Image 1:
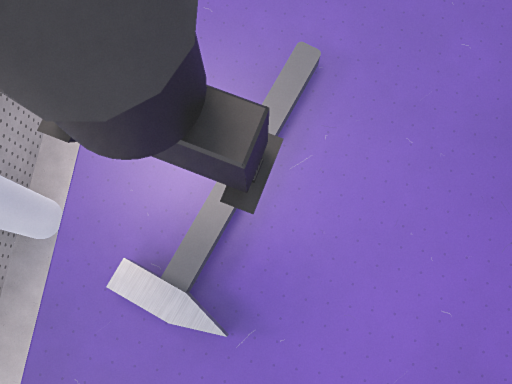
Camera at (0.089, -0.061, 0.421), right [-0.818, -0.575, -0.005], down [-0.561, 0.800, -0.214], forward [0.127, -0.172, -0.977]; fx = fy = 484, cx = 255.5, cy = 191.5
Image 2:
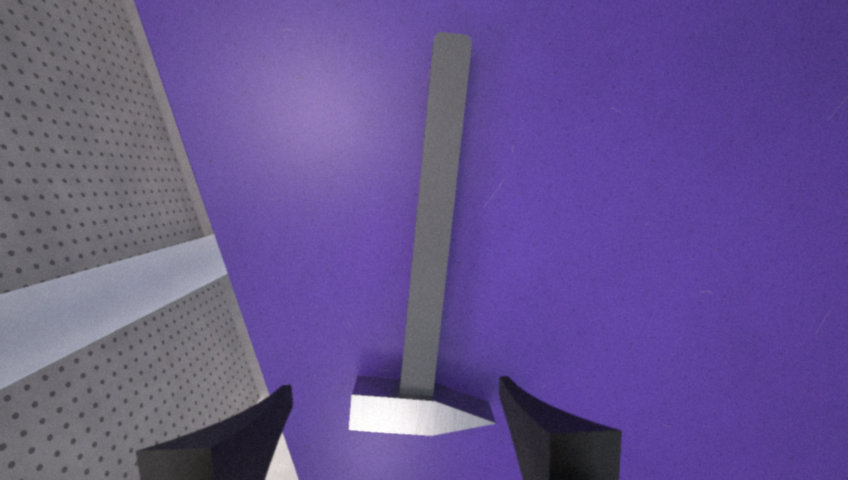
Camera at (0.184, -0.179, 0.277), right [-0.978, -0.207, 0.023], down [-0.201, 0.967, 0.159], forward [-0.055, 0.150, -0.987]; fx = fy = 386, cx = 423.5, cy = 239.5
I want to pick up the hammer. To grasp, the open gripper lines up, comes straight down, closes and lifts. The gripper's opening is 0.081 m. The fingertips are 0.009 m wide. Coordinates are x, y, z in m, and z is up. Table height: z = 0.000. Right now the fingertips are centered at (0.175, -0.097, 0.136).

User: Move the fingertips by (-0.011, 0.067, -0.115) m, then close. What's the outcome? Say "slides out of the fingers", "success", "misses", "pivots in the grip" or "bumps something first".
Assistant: slides out of the fingers

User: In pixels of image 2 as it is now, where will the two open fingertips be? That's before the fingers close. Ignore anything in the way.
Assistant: (343, 393) and (457, 389)

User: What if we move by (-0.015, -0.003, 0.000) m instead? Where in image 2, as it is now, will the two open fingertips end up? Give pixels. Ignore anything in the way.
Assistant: (332, 395) and (537, 386)

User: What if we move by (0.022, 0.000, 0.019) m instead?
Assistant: (210, 415) and (450, 405)

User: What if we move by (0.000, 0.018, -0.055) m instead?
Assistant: (319, 369) and (469, 363)

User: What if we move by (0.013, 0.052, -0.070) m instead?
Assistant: (293, 405) and (431, 400)
